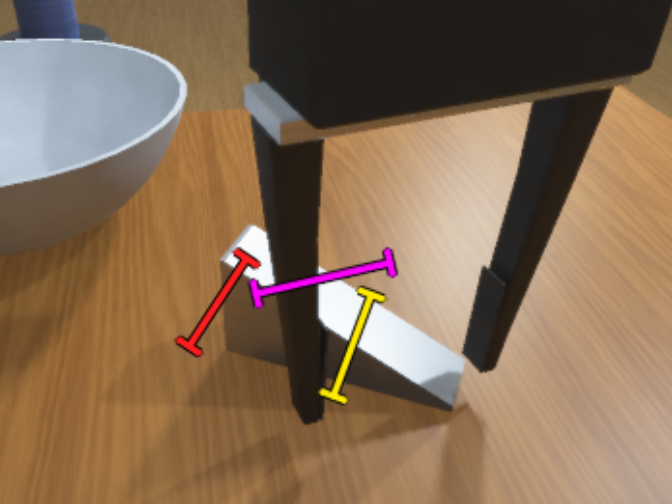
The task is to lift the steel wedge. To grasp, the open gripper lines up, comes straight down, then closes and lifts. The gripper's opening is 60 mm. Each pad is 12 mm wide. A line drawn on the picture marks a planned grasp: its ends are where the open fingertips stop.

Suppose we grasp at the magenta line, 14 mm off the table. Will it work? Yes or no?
No
